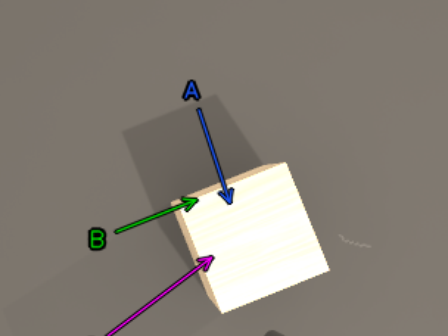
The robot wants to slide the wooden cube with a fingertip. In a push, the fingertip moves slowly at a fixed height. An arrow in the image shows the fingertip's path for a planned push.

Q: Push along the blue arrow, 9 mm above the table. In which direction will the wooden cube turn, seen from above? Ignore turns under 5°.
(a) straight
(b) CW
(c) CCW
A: a
